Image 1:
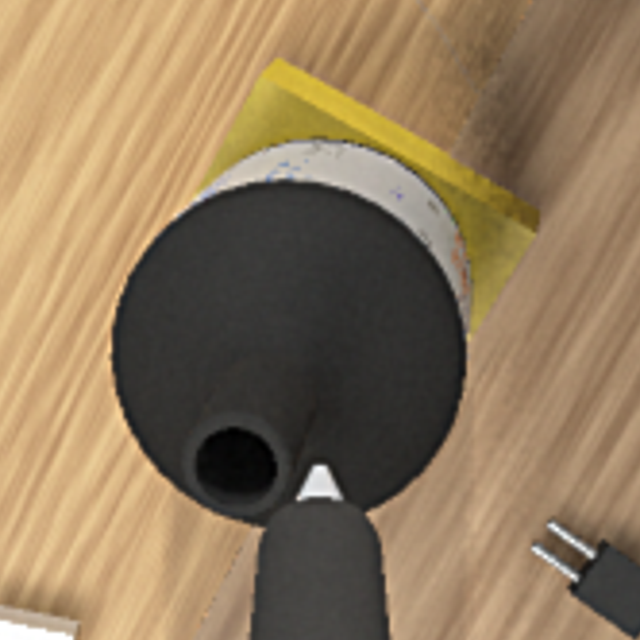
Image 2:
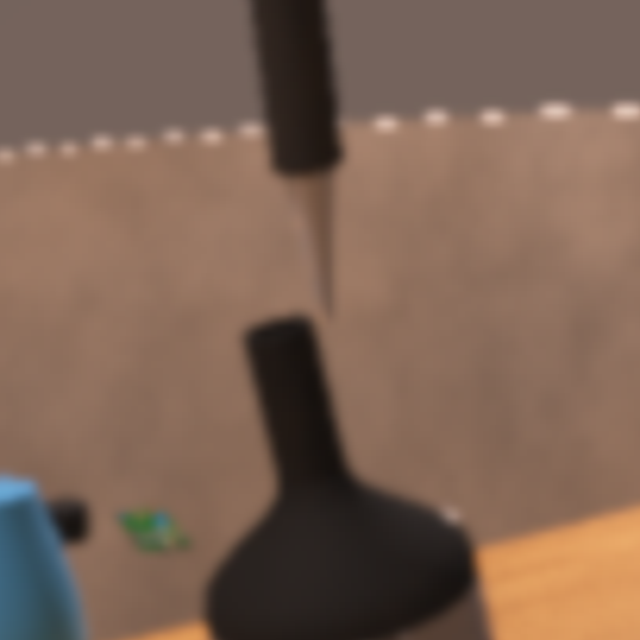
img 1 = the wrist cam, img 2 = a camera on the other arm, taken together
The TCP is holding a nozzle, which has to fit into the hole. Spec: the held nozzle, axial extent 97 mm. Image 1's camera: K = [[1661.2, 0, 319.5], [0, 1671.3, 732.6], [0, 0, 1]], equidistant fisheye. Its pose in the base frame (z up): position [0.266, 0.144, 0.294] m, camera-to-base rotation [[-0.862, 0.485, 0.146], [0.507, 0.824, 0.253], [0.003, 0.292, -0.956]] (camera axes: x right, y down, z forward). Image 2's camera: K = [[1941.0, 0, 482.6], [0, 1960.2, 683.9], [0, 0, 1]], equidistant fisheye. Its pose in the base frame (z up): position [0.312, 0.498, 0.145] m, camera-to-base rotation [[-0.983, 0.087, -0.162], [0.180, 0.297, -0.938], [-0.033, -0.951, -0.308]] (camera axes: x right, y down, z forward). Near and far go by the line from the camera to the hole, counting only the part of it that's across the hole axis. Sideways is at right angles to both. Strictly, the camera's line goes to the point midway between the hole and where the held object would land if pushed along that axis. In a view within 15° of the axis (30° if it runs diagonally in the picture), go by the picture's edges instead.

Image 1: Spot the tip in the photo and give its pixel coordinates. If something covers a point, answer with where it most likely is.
(320, 472)

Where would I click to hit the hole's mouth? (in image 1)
(235, 467)

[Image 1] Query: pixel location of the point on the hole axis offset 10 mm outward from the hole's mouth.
(222, 495)

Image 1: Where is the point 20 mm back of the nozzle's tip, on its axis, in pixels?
(320, 531)

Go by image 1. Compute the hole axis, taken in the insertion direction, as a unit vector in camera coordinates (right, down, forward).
[0.10, -0.46, 0.88]

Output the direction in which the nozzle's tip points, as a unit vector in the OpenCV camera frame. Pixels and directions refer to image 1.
[0.00, -0.45, 0.89]

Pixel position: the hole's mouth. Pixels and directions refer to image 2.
(277, 325)

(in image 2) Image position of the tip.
(327, 319)

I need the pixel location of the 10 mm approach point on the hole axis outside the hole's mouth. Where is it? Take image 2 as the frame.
(264, 271)

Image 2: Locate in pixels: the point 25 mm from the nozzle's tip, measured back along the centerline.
(309, 177)

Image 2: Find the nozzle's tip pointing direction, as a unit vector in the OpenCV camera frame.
[0.09, 0.89, 0.45]

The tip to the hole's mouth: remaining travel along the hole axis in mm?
0.2 mm

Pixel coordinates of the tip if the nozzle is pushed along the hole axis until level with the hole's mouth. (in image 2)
(327, 320)

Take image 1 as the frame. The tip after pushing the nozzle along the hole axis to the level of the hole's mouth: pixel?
(320, 471)

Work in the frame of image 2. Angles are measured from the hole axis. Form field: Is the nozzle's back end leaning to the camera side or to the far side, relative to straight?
The back end leans 2° to the camera side.

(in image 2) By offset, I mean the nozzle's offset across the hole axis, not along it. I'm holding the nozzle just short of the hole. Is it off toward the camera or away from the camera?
It's off toward the camera.

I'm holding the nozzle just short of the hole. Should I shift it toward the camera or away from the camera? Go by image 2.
I should shift it away from the camera.

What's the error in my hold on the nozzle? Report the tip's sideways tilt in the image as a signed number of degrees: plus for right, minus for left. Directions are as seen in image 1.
-5°

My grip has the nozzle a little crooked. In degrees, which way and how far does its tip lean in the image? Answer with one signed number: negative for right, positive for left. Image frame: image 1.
5°
